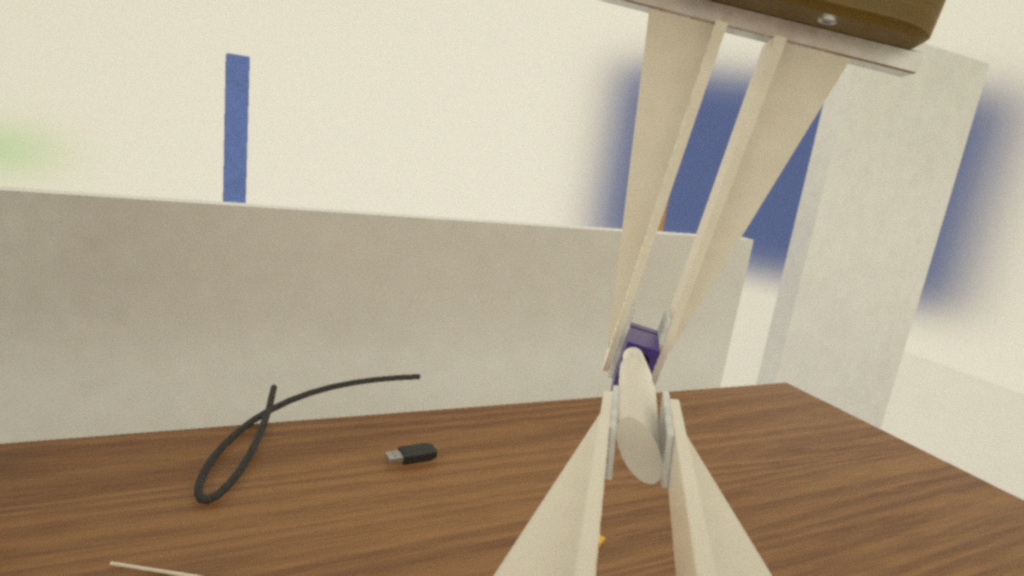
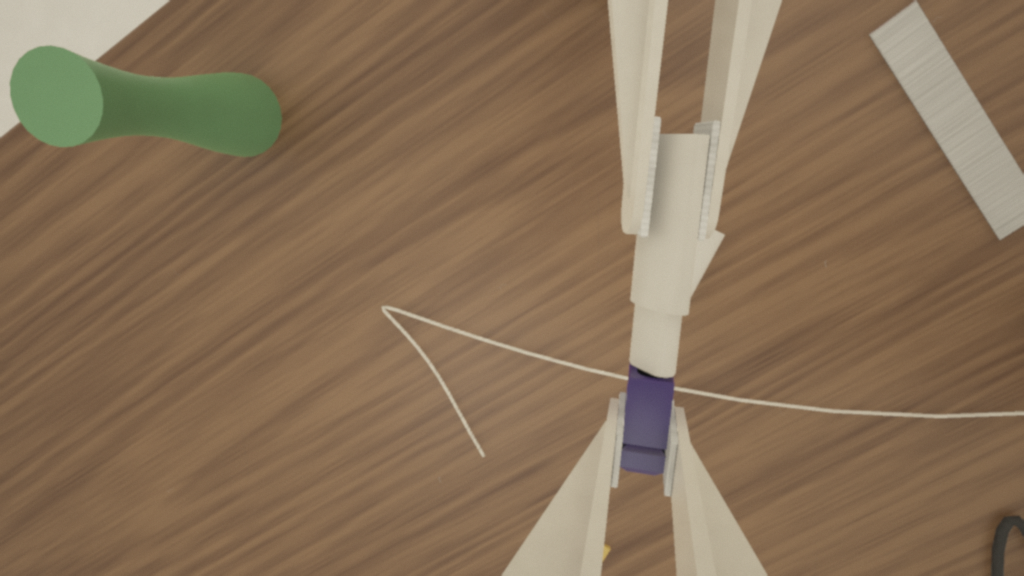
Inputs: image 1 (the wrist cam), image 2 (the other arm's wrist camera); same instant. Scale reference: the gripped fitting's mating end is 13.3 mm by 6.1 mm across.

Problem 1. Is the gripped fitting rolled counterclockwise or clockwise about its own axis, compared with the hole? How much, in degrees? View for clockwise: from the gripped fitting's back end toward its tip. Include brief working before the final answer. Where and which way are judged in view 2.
Across its tip, its midline runs from [642, 369] to [660, 367]
Matched to the hole, that would run from [639, 367] to [664, 369]
So it's rolled about 40° counterclockwise
=> 40° counterclockwise
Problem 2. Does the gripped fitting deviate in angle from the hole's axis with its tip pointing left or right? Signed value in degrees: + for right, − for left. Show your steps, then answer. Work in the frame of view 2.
Tip at [651, 368]
50 mm back along its center line: [674, 155]
If it were straight, that would be at [676, 155]
The difference has a component of 1.4 px left
At about 4.61 px/mm, that's 1.4 / 4.61 = 0.3 mm
Its back end leans asin(0.3 / 50) = 0° that way
=> 0
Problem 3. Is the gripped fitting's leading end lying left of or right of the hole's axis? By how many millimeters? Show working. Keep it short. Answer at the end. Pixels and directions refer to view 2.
Tip at [651, 368], hole at [651, 368]
Gap along the axis ≈ 0.9 mm
Pushed straight in, it lands at [651, 371]
Its miss has a component of 0.5 px right
Scale that way ≈ 4.25 px/mm
Offset = 0.5 / 4.25 = 0.1 mm
=> 0.1 mm right
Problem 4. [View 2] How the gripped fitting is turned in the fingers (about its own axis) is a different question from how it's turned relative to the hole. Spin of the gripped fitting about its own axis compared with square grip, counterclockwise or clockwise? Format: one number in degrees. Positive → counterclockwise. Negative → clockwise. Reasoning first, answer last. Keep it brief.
Across its tip, its midline runs from [642, 369] to [660, 367]
Square in the fingers, that would run from [639, 367] to [663, 369]
So it's rolled about 27° counterclockwise
=> 27
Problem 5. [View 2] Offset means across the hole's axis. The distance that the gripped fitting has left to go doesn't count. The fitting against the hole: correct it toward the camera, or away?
away
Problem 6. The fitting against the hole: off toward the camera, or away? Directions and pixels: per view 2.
toward the camera
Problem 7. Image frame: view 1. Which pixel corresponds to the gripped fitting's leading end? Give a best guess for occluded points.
[637, 365]
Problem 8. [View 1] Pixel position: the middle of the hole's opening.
[635, 371]
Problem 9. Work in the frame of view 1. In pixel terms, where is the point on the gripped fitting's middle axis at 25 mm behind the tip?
[638, 398]
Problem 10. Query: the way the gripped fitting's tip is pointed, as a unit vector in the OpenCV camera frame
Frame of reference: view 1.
[0.19, -0.24, 0.95]
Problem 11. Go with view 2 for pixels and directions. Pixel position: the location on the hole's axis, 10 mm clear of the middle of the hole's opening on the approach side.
[655, 329]
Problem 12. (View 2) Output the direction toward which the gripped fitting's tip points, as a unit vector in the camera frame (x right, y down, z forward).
[-0.06, 0.98, 0.20]
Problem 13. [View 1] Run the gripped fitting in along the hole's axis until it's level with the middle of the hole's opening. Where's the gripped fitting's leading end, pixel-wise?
[637, 365]
